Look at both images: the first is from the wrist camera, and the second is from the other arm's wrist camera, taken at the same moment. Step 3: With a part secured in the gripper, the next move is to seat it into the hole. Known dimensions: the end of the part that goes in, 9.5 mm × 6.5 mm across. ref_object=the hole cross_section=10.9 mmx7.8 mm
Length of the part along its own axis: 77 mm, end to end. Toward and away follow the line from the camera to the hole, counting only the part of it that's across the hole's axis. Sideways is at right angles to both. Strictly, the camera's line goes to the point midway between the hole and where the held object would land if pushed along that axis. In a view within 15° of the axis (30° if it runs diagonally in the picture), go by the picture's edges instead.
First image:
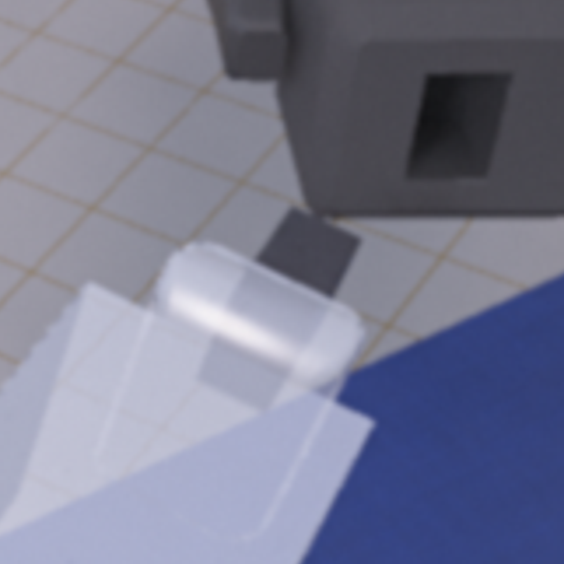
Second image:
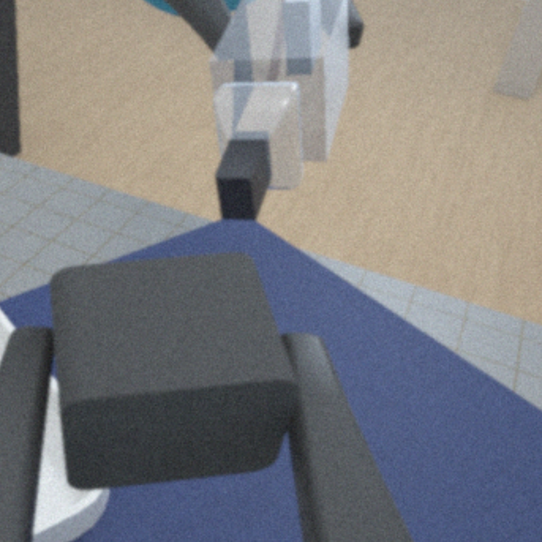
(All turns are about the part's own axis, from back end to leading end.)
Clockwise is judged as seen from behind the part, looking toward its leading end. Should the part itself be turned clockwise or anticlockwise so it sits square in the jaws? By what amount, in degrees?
anticlockwise, 11°
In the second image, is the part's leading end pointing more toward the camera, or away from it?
toward
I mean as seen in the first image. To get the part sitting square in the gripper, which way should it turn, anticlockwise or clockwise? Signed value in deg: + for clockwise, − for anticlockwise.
-11
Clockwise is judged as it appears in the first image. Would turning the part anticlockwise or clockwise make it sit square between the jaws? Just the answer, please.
anticlockwise
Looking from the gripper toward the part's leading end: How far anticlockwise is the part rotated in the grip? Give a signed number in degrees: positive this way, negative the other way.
-11
